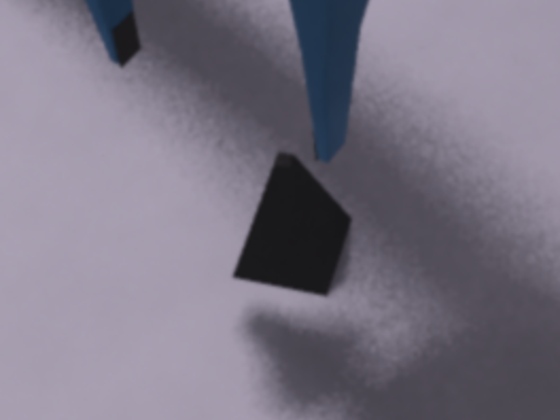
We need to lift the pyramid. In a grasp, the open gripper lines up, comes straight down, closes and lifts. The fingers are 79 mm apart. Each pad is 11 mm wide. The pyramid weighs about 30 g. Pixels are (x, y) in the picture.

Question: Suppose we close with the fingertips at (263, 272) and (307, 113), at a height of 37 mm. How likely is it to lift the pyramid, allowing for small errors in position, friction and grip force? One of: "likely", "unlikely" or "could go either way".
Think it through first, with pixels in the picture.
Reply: Way in: clear.
The fingers overlap it by 18 mm from their tips.
Width at the pads: 17 mm
Once gripped, the pads press on it about 15° from head-on.
Weight: about 30 g
Center of mass: (290, 223), 0 mm horizontally from the middle of where it's gripped
The pads can hold that.
Answer: likely
